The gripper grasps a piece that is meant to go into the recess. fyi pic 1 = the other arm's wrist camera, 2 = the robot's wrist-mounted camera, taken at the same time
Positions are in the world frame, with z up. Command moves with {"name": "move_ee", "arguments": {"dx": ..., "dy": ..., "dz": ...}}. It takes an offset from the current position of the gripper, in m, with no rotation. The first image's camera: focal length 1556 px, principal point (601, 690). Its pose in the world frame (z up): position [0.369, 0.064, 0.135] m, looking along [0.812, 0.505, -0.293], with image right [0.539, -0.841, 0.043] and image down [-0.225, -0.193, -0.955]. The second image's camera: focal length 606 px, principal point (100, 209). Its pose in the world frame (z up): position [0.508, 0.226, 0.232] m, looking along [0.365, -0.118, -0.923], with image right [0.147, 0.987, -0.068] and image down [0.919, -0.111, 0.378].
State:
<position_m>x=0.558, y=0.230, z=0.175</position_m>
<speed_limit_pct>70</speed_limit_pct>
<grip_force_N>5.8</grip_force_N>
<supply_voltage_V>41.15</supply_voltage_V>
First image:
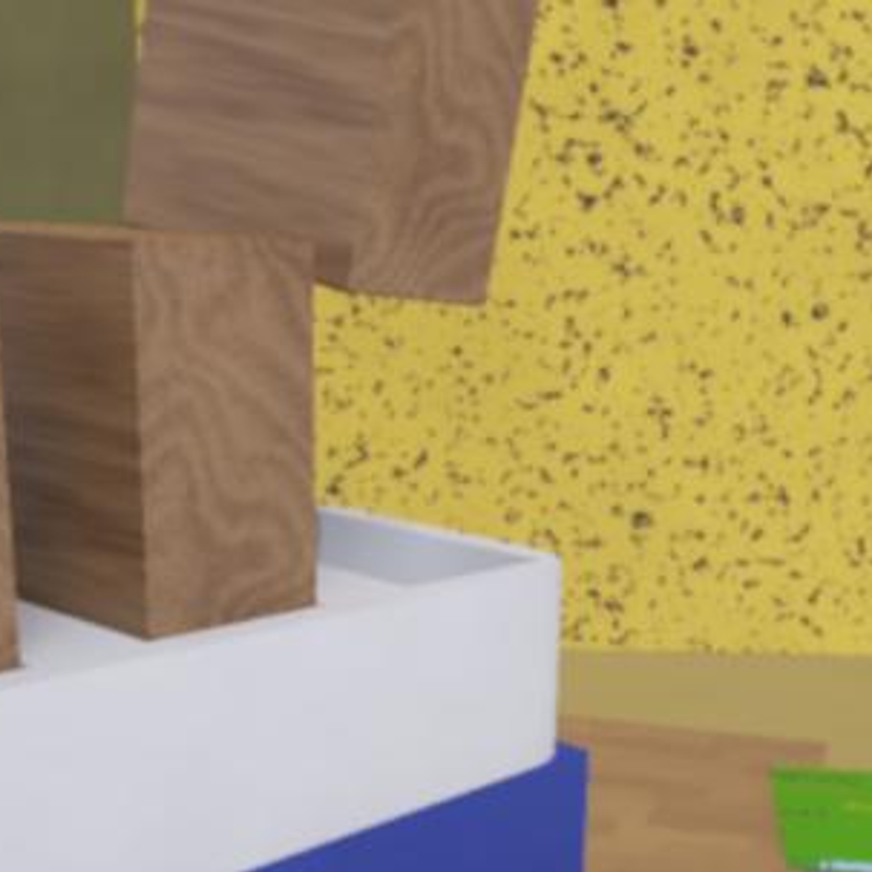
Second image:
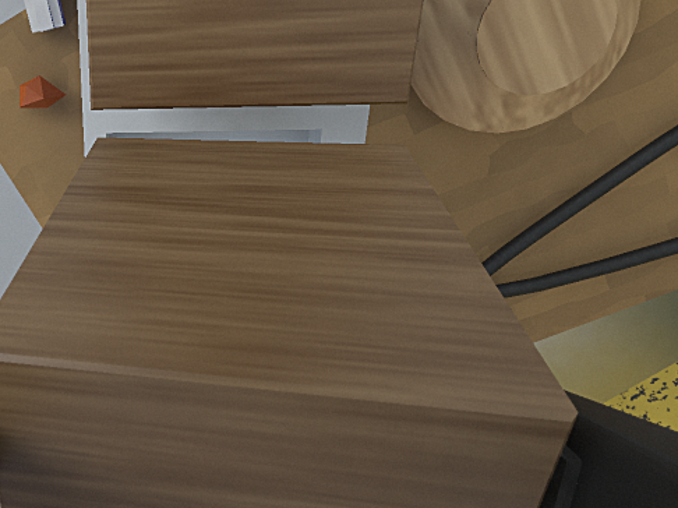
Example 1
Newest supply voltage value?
41.15 V
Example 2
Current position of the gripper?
x=0.558, y=0.230, z=0.175
